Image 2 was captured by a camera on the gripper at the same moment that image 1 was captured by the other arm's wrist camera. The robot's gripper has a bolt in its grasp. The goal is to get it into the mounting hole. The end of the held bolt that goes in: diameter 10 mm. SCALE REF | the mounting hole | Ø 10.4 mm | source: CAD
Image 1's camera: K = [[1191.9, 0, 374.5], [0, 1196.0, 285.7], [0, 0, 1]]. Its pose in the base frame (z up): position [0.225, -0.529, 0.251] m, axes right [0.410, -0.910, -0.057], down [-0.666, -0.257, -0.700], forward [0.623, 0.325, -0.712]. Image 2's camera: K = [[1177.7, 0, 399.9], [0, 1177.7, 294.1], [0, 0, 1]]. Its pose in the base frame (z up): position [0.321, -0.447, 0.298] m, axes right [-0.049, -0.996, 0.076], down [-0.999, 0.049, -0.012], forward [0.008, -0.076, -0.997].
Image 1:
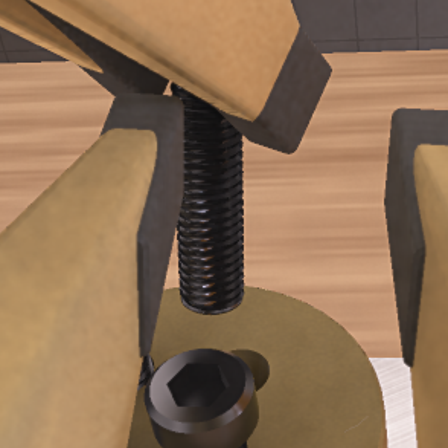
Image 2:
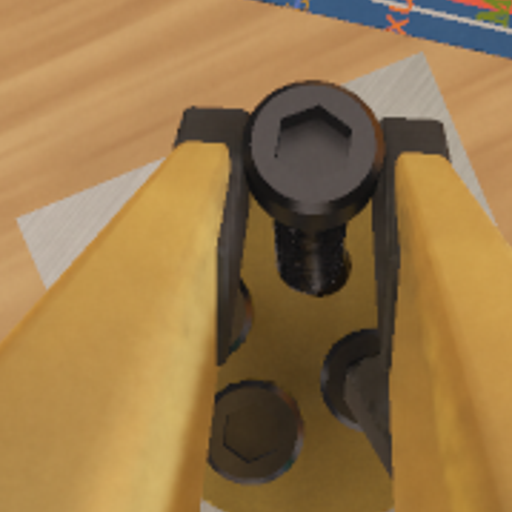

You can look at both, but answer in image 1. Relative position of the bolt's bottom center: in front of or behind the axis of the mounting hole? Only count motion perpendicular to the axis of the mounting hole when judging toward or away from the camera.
Behind
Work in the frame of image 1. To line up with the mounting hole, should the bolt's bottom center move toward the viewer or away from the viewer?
Toward
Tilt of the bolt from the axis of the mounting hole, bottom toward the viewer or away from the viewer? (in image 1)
Toward
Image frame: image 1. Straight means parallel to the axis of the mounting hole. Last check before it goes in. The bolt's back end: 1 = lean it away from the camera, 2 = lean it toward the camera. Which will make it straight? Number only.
2
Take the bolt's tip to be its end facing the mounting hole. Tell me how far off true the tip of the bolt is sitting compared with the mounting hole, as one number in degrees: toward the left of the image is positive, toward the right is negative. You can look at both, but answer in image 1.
9°
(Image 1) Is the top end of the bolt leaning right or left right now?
Right
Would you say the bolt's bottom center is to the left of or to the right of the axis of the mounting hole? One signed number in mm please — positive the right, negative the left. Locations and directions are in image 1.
-1.5
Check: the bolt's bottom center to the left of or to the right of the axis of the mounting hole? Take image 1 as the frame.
Left
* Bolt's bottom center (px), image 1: (212, 297)
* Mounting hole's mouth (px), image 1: (238, 373)
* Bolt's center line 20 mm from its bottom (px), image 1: (209, 184)
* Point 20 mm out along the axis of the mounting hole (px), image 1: (220, 287)
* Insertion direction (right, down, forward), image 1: [0.06, 0.70, 0.71]
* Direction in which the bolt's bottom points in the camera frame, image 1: [-0.06, 0.82, 0.57]
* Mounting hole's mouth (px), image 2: (319, 265)
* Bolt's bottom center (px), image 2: (308, 262)
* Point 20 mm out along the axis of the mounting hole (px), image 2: (321, 260)
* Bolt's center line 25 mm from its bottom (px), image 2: (310, 213)
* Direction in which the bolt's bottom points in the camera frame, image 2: [-0.09, 0.23, 0.97]
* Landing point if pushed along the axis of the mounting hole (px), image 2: (308, 266)
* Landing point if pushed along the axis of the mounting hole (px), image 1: (228, 370)
